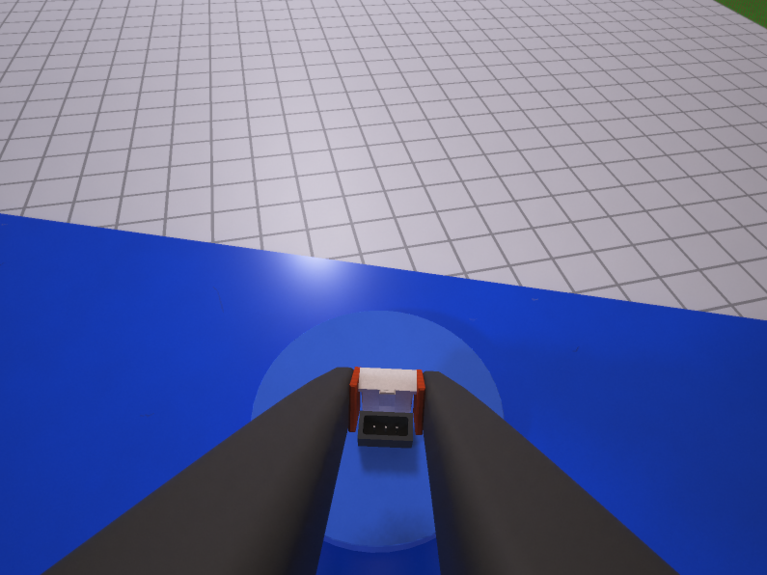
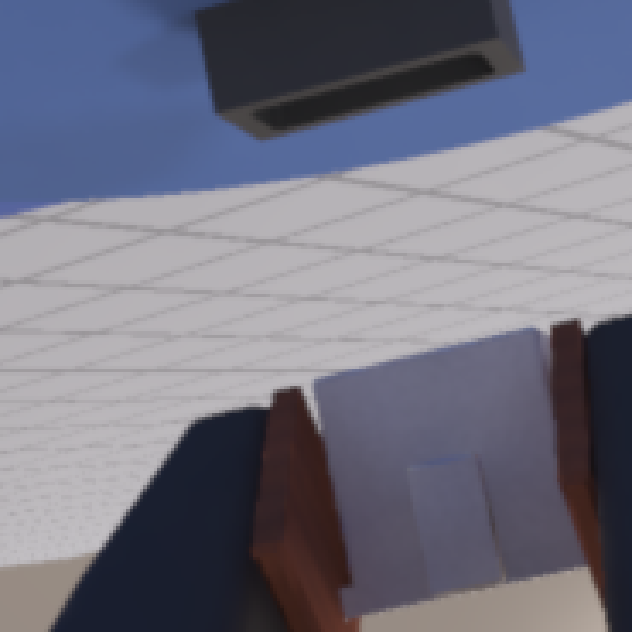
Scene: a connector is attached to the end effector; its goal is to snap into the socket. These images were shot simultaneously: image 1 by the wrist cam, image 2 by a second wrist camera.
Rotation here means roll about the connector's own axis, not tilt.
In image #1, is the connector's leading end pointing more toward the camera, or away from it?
away
